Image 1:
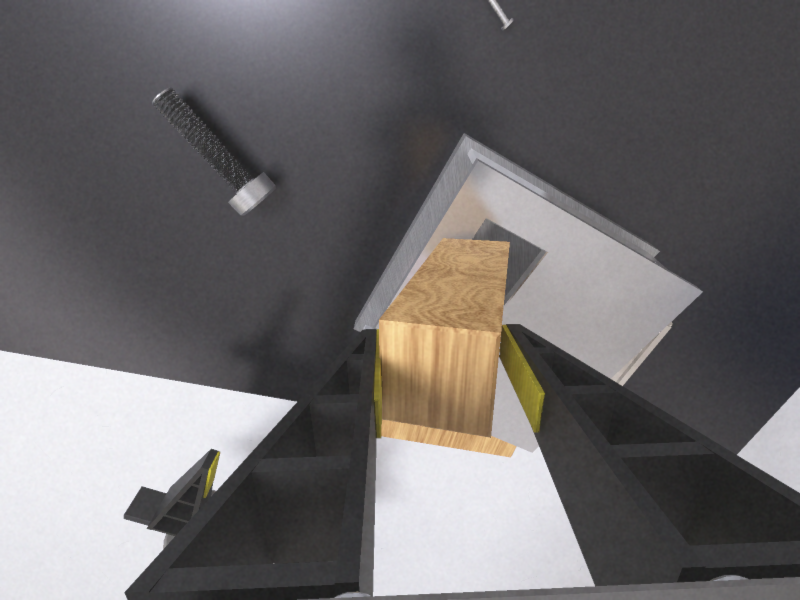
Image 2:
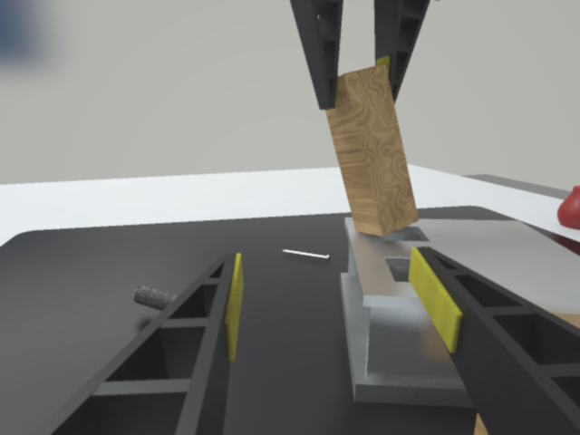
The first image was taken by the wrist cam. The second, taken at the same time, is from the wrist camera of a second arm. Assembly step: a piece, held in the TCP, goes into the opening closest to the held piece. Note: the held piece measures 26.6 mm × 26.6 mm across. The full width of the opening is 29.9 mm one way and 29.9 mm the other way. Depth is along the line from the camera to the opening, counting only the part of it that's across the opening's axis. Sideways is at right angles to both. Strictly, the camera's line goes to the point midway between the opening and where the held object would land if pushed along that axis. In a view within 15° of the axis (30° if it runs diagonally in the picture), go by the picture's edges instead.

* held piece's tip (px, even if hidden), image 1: (473, 271)
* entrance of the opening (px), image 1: (496, 265)
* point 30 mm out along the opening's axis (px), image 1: (509, 301)
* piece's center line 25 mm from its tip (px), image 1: (467, 290)
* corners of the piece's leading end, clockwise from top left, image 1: (445, 239), (507, 243), (501, 301), (443, 296)
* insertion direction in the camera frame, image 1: [0.03, -0.51, 0.86]
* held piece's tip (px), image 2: (386, 226)
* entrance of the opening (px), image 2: (399, 232)
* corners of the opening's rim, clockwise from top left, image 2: (371, 225), (418, 226), (430, 241), (377, 239)
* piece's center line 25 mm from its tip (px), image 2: (377, 186)
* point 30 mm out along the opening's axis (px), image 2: (403, 183)
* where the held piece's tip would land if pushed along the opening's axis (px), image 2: (386, 234)
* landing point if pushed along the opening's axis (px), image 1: (472, 265)
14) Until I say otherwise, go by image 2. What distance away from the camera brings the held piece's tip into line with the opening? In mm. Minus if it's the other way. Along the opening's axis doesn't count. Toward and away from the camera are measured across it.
6.5
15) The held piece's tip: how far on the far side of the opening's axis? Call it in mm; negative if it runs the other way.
-6.5
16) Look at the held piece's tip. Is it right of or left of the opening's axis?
left
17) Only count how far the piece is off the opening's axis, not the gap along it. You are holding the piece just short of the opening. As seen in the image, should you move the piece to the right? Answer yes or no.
Yes
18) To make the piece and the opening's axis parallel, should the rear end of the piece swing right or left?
right
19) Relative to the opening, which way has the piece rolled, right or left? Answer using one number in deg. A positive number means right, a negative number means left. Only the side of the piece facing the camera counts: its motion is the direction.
29
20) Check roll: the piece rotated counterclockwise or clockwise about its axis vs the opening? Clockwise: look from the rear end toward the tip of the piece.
counterclockwise
